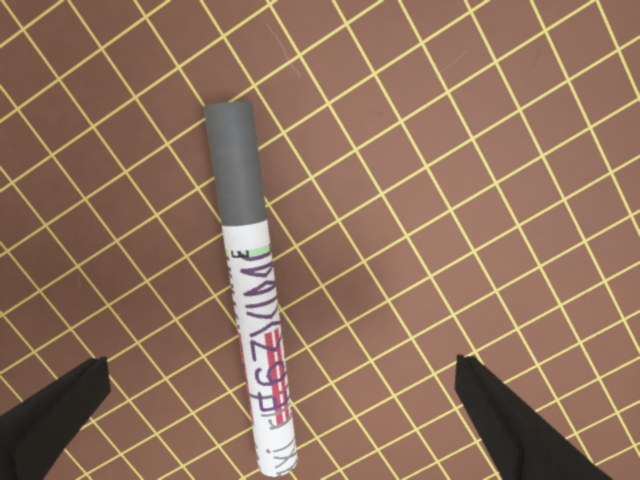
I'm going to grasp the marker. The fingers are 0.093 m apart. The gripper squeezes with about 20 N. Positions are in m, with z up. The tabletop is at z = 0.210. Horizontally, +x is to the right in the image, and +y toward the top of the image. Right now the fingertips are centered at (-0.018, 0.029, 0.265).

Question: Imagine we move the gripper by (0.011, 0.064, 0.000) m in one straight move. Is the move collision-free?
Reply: Yes

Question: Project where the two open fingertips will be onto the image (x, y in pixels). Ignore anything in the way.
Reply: (127, 130) and (521, 128)

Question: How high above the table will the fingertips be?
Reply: 0.055 m
